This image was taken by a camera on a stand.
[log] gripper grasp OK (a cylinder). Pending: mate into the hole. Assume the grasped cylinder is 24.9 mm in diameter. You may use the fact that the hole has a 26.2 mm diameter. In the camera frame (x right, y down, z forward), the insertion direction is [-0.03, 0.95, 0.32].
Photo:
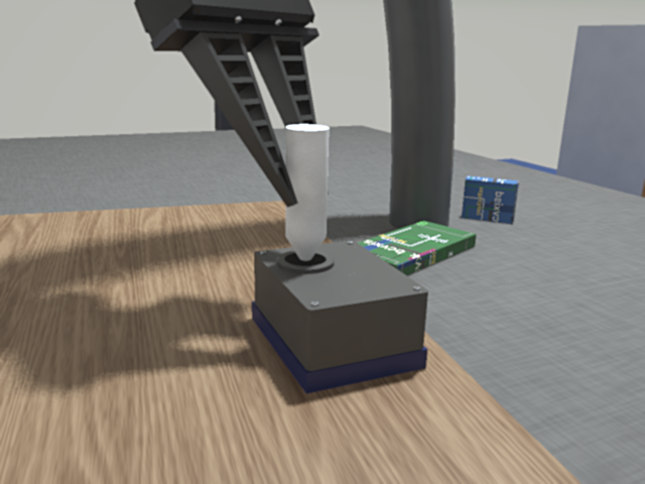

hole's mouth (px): (305, 258)
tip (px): (305, 258)
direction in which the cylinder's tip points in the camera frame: [-0.03, 0.95, 0.32]
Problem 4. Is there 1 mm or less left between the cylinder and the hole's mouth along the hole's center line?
yes
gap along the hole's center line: 0.2 mm
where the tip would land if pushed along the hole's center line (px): (305, 258)
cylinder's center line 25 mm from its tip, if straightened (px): (306, 219)
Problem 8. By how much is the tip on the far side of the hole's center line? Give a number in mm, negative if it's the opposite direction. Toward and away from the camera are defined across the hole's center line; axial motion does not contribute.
-0.1
